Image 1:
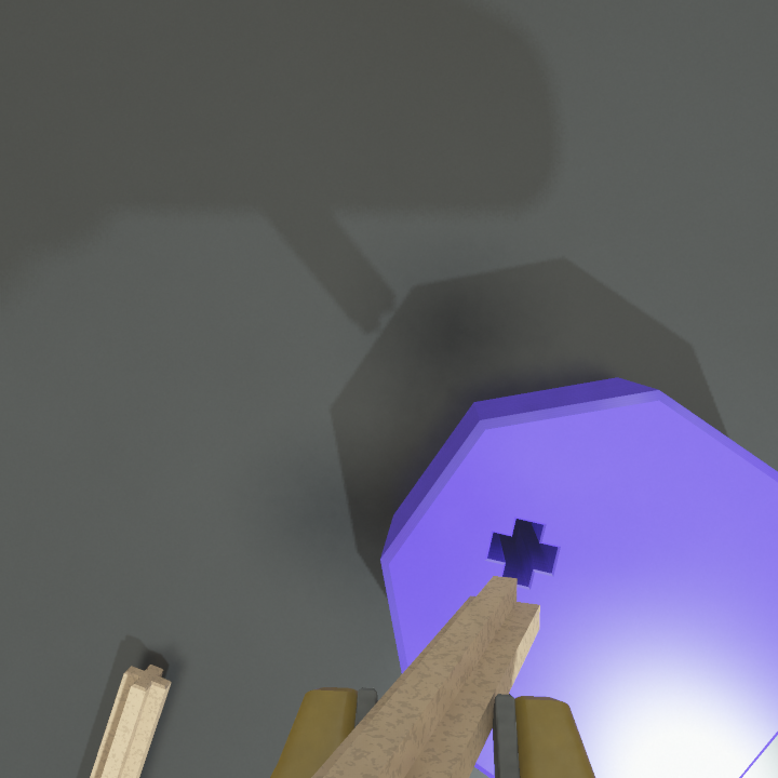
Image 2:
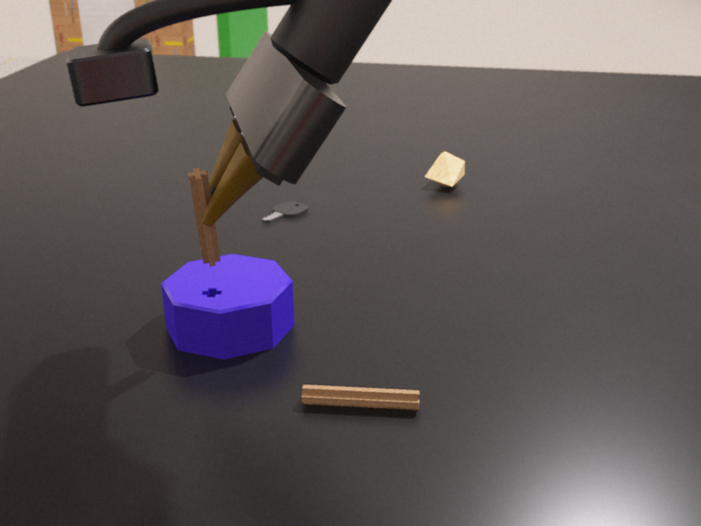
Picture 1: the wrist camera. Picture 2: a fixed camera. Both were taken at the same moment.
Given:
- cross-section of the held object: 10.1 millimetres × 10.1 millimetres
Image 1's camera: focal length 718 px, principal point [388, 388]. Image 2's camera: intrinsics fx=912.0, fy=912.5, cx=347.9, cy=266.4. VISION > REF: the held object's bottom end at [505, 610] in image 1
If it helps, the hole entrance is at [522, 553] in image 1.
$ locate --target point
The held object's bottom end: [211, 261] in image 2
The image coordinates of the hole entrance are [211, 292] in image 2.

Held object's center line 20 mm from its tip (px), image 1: [471, 661]
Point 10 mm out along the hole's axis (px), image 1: [528, 572]
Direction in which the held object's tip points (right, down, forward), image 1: [0.35, -0.01, 0.94]
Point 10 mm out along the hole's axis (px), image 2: [210, 277]
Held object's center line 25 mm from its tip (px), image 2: [206, 228]
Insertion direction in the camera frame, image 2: [0.01, 0.90, 0.43]
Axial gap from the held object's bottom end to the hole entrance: 22.7 mm
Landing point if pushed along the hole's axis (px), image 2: [214, 295]
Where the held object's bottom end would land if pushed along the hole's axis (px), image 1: [495, 560]
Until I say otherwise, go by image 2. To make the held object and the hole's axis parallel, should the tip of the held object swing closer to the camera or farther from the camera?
Closer
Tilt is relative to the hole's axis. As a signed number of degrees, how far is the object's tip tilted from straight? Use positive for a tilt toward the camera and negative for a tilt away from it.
-16°
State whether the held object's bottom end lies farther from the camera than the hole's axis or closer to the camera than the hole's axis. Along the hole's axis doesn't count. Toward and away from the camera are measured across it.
Closer
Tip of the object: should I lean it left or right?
Left.
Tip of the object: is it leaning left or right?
Right.
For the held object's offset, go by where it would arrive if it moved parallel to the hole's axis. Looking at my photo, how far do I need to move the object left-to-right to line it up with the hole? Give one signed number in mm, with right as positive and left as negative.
-1.7 mm
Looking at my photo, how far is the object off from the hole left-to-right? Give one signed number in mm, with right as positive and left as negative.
+1.7 mm
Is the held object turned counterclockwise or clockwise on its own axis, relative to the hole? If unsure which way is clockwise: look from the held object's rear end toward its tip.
Counterclockwise
